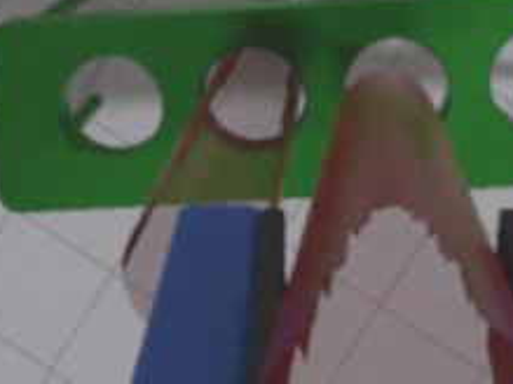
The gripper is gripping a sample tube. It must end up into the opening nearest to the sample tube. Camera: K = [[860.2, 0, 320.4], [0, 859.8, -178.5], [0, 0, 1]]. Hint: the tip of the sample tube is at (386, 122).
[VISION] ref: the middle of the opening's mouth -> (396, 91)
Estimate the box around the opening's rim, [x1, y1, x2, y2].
[345, 40, 449, 142]
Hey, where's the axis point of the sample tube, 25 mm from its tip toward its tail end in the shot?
(387, 147)
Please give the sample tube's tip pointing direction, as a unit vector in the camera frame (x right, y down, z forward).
[0.06, 0.17, 0.98]
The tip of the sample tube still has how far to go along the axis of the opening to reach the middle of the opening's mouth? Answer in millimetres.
13 mm
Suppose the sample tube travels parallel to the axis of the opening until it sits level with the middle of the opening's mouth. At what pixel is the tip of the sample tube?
(384, 99)
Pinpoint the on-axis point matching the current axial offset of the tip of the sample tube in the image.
(399, 114)
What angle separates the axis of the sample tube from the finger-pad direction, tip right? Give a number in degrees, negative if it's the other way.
4
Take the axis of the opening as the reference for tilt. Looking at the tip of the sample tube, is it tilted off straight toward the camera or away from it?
Away
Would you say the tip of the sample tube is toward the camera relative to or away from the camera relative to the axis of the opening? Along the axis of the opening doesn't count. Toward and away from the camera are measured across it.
away
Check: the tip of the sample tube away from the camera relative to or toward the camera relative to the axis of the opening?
away
